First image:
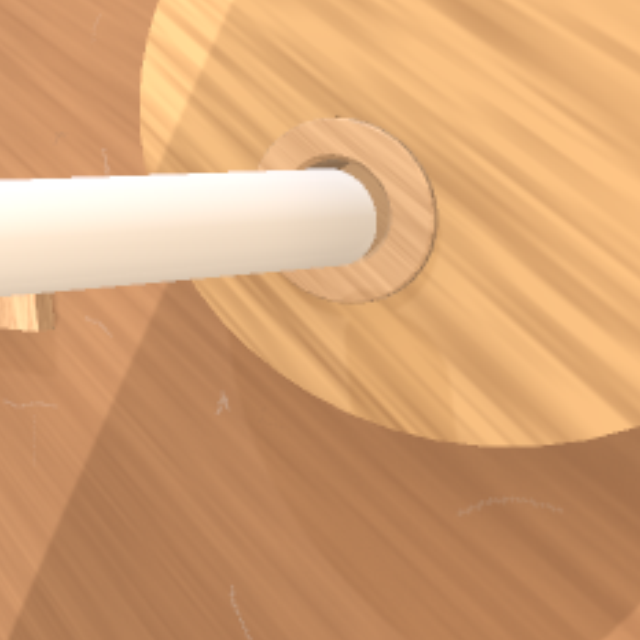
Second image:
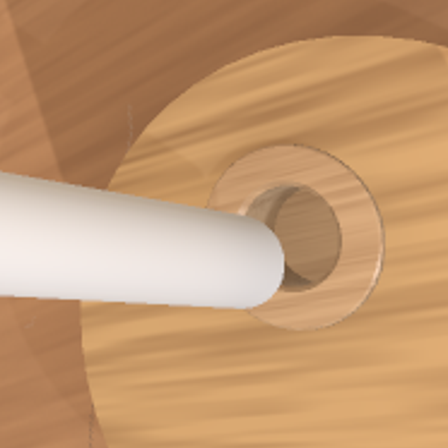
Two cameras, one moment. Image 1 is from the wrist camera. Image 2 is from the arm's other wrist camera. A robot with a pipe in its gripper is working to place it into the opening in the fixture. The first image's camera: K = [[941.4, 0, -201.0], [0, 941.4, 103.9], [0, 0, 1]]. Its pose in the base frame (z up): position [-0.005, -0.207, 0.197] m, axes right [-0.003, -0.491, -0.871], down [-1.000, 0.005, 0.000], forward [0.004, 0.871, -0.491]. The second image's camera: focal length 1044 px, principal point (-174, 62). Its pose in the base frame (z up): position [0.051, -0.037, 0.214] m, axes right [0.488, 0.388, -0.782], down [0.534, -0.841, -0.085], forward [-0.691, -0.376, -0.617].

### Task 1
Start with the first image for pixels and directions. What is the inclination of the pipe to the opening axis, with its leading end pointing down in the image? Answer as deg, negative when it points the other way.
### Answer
+1
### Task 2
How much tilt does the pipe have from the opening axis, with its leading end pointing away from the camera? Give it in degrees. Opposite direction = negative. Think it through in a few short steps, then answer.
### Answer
Leading end at (331, 217)
50 mm back along its center line: (101, 231)
If it were straight, that would be at (130, 236)
The difference has a component of 29.5 px away from the camera
At about 5.13 px/mm, that's 29.5 / 5.13 = 5.8 mm
Its tail end leans asin(5.8 / 50) = 7° that way, so its leading end points towards the camera
So: -7
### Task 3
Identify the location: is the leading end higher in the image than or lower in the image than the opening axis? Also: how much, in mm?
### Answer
lower, 1.2 mm
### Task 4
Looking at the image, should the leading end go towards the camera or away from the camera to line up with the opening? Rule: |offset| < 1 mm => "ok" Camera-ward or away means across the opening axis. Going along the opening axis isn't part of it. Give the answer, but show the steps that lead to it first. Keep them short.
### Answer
The first image: leading end at (331, 217), opening at (333, 210)
The second image: leading end at (238, 261), opening at (285, 235)
Let g be the gap along the axis, d the offset away from the first image's camera, and s the offset downward in the first image
s ≈ 1.2 mm
In the first image it looks 0.6 mm out along the axis: 0.52 g + 0.85 d = 0.6
In the second image it looks 8.4 mm out along the axis: 0.47 g - 0.45 d + 0.76 s = 8.4
Solving: g = 10.5 mm, d = -5.7 mm
So: away
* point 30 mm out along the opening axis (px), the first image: (228, 219)
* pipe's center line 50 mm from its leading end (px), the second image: (81, 242)
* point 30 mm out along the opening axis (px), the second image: (194, 239)
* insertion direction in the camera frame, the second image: [0.78, 0.08, 0.62]
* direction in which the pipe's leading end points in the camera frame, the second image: [0.73, 0.18, 0.66]
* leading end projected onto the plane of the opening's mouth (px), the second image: (268, 259)
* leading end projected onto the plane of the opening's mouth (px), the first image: (365, 213)
